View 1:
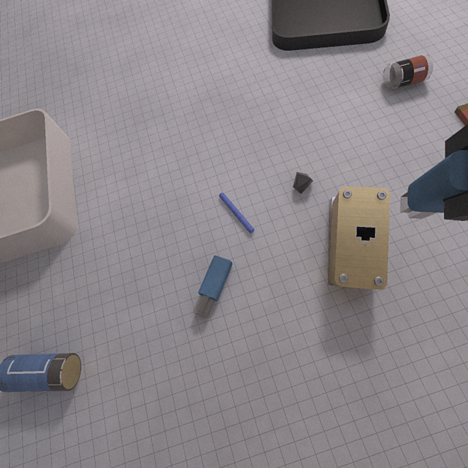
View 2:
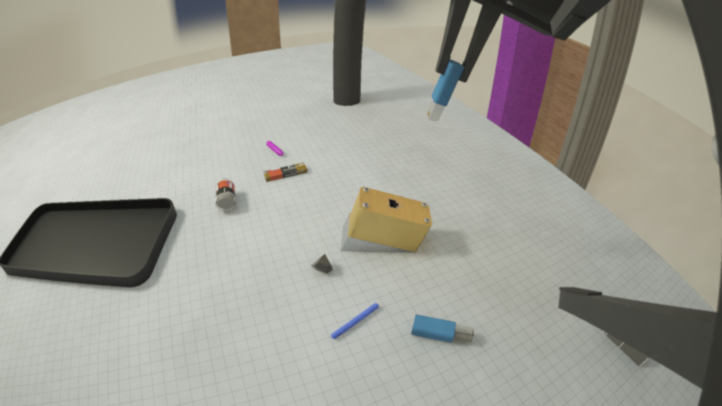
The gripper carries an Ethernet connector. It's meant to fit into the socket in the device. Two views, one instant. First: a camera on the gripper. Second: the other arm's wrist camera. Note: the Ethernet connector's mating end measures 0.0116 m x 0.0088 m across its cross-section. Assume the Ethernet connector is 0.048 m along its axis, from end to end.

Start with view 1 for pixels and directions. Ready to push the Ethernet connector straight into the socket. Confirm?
Yes. It's lined up and straight, so slide it straight in.
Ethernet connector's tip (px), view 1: [415, 205]
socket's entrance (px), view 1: [365, 232]
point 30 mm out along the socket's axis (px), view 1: [377, 225]
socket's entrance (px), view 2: [392, 203]
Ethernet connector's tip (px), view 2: [431, 117]
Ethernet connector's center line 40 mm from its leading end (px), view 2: [451, 72]
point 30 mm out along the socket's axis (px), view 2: [404, 177]
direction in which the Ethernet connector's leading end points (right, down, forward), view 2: [-0.29, 0.74, 0.60]
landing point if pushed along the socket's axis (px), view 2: [392, 203]
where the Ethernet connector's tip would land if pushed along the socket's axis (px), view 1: [365, 232]
